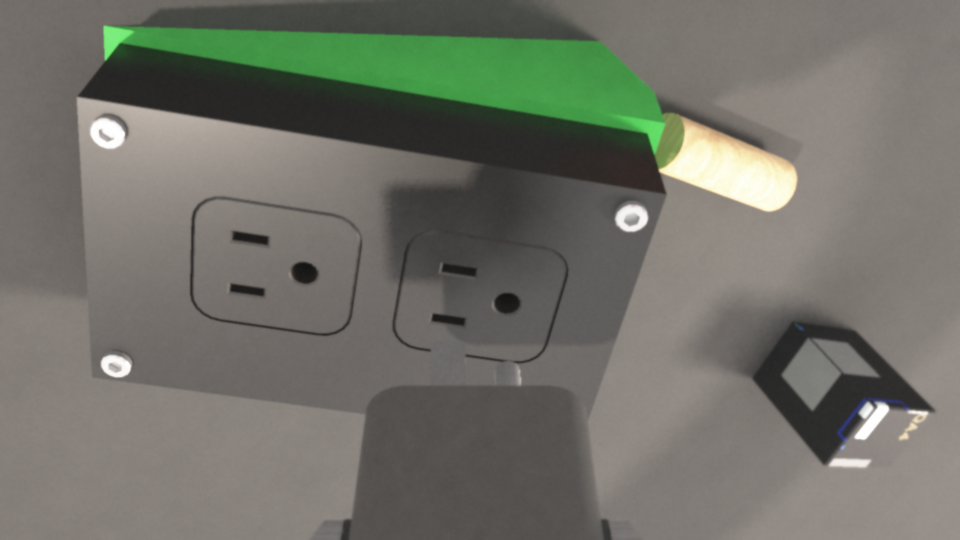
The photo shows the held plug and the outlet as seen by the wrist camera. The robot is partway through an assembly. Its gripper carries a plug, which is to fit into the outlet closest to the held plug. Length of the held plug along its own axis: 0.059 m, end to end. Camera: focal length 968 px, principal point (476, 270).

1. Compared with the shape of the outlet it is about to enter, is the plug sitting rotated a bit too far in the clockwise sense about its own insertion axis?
No
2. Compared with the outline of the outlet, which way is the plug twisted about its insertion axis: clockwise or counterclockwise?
It's twisted counterclockwise.
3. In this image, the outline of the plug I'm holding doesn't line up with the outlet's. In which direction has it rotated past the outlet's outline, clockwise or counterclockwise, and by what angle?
Counterclockwise, 11°.
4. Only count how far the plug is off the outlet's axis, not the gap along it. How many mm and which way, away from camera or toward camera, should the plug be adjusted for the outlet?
3 mm toward the camera.
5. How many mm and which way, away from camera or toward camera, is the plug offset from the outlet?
3 mm away from the camera.
